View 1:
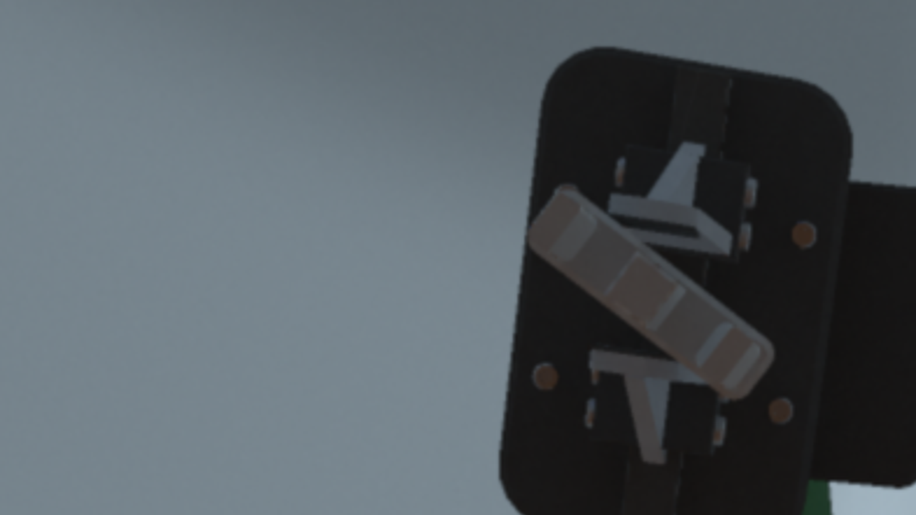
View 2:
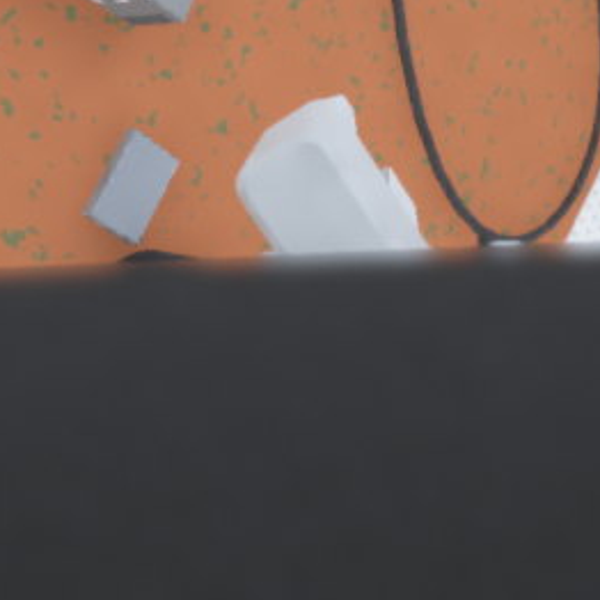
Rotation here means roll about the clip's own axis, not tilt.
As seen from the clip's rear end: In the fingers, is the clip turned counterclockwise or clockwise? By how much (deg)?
30° counterclockwise
